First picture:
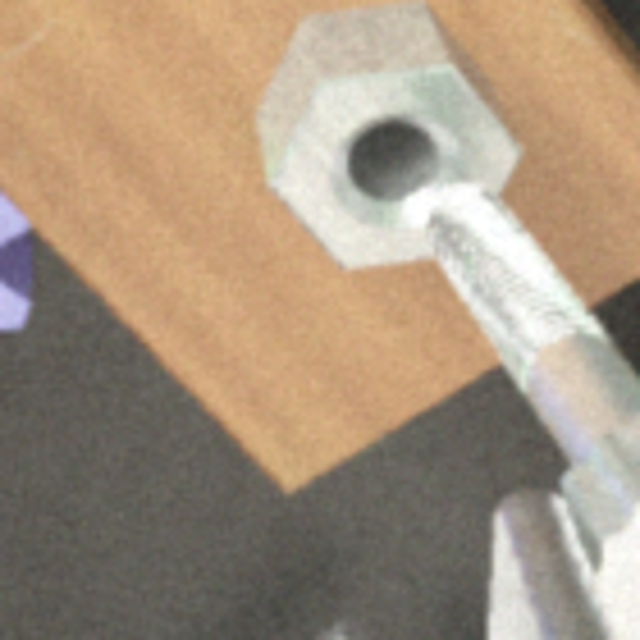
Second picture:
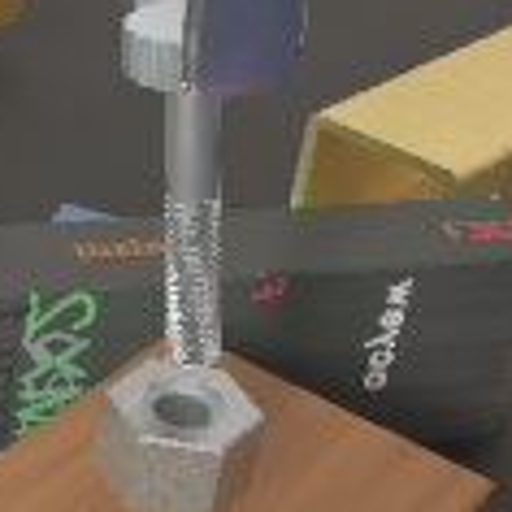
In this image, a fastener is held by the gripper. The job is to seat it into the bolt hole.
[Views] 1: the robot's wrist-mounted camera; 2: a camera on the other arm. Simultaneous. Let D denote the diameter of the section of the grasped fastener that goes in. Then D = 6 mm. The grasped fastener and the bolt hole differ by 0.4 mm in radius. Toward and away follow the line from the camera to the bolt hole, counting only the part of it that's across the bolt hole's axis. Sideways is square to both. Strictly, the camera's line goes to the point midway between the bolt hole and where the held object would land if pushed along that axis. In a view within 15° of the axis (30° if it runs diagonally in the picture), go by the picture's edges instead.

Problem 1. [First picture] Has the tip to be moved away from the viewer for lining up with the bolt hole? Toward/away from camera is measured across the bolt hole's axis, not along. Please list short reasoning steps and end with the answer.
The first picture: tip at [463, 219], bolt hole at [396, 172]
The second picture: tip at [192, 356], bolt hole at [184, 401]
Let g be the gap along the axis, d the offset away from the first picture's camera, and s the offset to the right in the first picture
s ≈ 3.3 mm
In the first picture it looks 4.4 mm out along the axis: 0.54 g + 0.84 d - 0.02 s = 4.4
In the second picture it looks 5.2 mm out along the axis: 0.81 g + 0.41 d + 0.41 s = 5.2
Solving: g = 3.1 mm, d = 3.4 mm
So: no
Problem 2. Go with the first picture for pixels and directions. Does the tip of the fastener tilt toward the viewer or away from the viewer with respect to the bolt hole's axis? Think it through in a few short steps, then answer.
If it were straight, the fastener would be seen about 35° from end-on
It's seen about 31° from end-on
Its rear end leans 35 - 31 = 4° toward the viewer, so its tip points away from the viewer
So: away
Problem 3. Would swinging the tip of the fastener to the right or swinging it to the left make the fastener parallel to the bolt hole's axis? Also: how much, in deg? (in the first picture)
8 degrees right
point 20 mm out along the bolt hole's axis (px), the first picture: [453, 347]
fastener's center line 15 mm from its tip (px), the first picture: [538, 326]
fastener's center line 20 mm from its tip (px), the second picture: [193, 199]
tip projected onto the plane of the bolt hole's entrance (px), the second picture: [188, 378]
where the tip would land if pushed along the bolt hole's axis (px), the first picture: [454, 195]
